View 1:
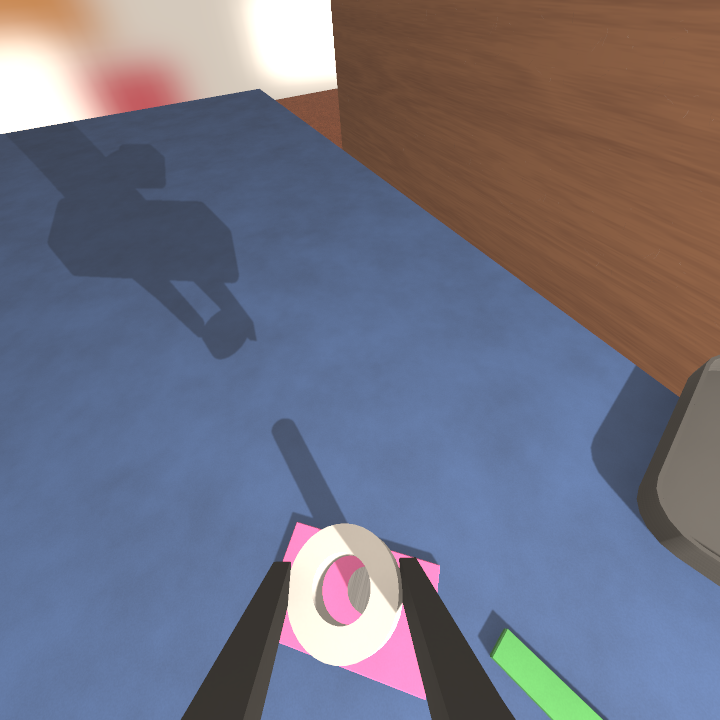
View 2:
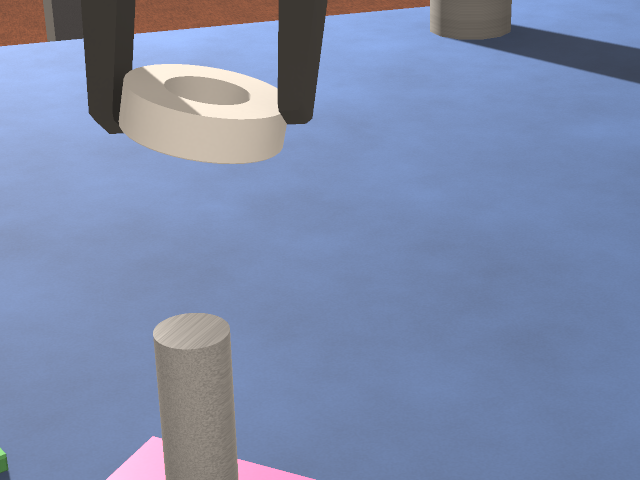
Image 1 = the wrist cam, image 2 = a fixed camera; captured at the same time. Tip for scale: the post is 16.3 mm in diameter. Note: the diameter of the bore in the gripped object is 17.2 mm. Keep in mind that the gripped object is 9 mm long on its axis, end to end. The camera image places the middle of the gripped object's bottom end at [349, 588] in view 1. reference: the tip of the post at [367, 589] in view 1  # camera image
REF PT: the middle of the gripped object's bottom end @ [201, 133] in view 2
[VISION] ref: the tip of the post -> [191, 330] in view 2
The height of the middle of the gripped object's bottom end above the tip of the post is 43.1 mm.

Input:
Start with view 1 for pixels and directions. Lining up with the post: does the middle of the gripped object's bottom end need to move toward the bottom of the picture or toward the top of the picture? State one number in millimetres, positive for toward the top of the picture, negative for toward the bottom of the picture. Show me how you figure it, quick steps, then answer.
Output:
Leading end at [349, 588], post at [367, 589]
Gap along the axis ≈ 43.1 mm
Pushed straight on, it lands at [357, 598]
Its miss has a component of 9.2 px toward the bottom of the picture
Scale that way ≈ 3.0 px/mm
Offset = 9.2 / 3.0 = 3.1 mm
Answer: 3.1
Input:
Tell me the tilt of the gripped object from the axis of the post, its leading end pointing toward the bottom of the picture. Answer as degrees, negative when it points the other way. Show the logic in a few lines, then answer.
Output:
Leading end at [349, 588]
10 mm back along its center line: [340, 587]
If it were straight, that would be at [346, 584]
The difference has a component of 2.2 px toward the bottom of the picture
At about 4.3 px/mm, that's 2.2 / 4.3 = 0.5 mm
Its top leans asin(0.5 / 10) = 3° that way, so its leading end points toward the top of the picture
Answer: -3
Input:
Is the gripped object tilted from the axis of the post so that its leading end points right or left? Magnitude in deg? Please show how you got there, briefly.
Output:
Leading end at [349, 588]
10 mm back along its center line: [340, 587]
If it were straight, that would be at [346, 584]
The difference has a component of 6.7 px left
At about 3.55 px/mm, that's 6.7 / 3.55 = 1.9 mm
Its top leans asin(1.9 / 10) = 11° that way, so its leading end points right
Answer: 11 deg right
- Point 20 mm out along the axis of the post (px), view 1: [365, 584]
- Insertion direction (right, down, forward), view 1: [0.05, 0.63, 0.77]
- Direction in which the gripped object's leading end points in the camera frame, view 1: [0.24, 0.57, 0.78]
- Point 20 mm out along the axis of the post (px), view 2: [185, 244]
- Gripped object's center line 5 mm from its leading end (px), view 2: [204, 110]
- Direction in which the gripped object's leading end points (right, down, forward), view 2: [-0.17, 0.91, 0.39]
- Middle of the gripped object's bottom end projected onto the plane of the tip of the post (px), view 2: [213, 325]
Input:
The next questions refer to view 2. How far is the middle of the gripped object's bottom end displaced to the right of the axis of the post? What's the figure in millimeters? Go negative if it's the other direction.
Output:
4.7
